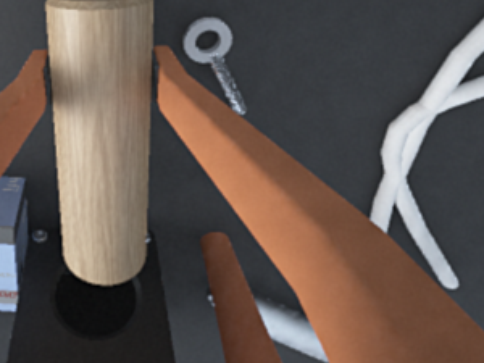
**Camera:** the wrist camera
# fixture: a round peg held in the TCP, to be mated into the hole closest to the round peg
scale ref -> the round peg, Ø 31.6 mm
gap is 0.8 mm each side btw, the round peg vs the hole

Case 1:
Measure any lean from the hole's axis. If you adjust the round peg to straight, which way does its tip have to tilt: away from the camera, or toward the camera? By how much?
Away from the camera, 7 degrees
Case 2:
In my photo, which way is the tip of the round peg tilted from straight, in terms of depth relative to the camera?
Toward the camera
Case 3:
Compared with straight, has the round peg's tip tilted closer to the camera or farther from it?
Closer to the camera.
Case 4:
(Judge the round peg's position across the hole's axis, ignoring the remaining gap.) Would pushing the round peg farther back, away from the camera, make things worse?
Yes
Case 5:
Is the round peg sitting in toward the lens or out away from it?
out
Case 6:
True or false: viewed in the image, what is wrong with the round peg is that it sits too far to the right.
True
